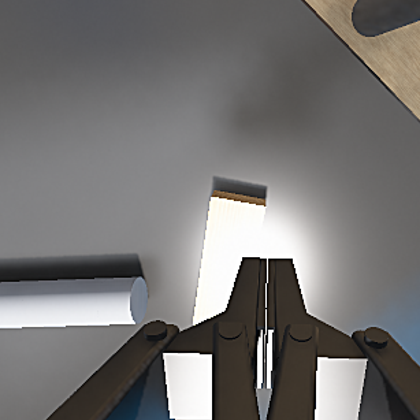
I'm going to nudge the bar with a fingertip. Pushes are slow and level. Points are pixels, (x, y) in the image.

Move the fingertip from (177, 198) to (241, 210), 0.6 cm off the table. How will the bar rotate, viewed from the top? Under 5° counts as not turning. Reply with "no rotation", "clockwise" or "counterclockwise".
clockwise
